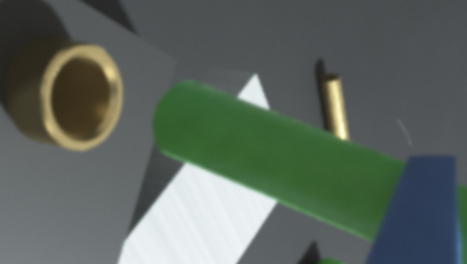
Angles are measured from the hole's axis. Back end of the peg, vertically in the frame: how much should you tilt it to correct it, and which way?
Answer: 9°, up
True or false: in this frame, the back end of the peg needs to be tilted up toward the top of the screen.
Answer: True
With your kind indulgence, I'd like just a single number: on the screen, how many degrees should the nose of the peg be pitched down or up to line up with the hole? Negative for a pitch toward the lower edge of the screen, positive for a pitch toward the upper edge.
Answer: -9°
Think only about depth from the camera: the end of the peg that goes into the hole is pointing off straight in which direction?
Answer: Away from the camera
